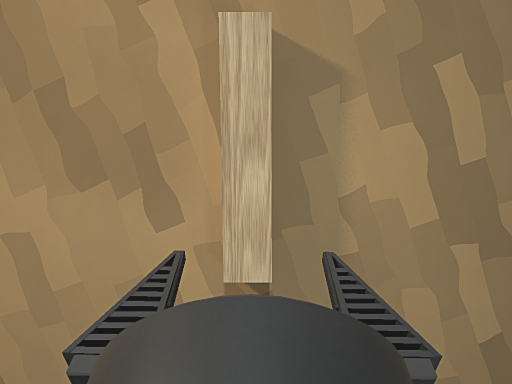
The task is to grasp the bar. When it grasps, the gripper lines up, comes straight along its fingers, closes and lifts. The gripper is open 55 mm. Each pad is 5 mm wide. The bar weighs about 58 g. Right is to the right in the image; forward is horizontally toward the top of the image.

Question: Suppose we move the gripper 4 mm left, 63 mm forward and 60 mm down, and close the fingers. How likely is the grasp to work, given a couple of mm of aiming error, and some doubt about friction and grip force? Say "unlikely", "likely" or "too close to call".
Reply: too close to call

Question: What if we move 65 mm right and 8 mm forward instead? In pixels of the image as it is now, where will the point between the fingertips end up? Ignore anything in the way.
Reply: [418, 235]

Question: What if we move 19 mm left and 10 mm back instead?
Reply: [206, 279]
